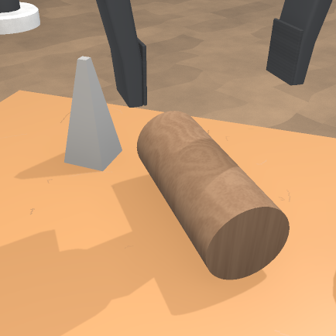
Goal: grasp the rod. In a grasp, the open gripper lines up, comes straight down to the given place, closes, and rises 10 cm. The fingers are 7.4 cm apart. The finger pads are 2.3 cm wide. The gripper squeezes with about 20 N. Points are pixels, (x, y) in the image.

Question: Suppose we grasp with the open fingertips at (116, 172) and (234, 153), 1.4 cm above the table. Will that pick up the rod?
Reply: Yes
